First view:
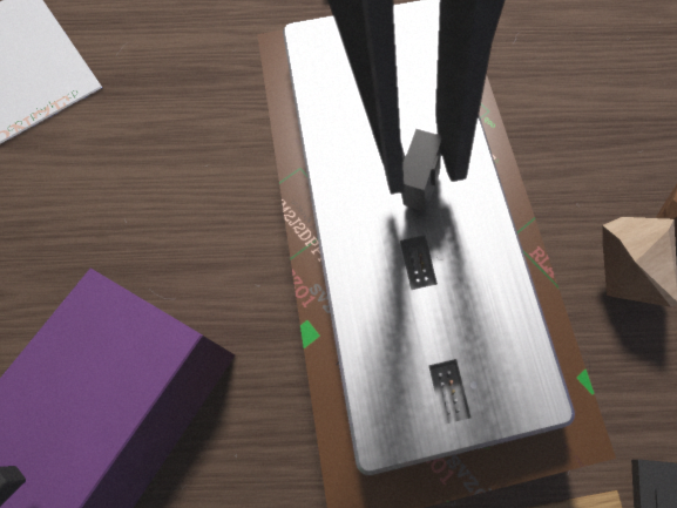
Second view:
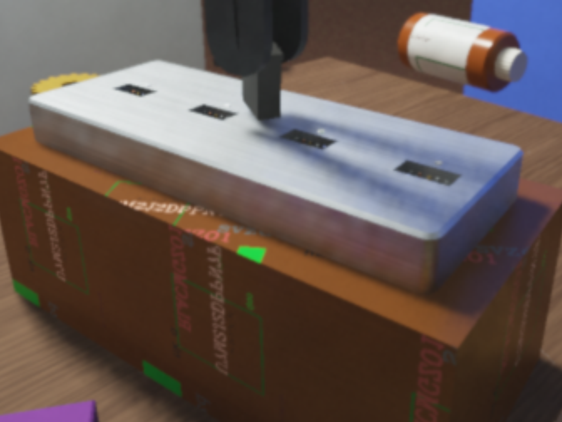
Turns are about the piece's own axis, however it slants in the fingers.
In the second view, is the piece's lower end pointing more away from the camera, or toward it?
away
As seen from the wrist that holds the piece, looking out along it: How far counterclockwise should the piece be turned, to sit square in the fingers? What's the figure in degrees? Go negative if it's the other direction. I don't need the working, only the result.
31
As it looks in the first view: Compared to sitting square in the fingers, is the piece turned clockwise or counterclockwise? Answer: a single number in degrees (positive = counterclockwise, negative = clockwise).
-31
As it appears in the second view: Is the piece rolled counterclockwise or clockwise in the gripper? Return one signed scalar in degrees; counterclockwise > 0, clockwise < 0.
-31
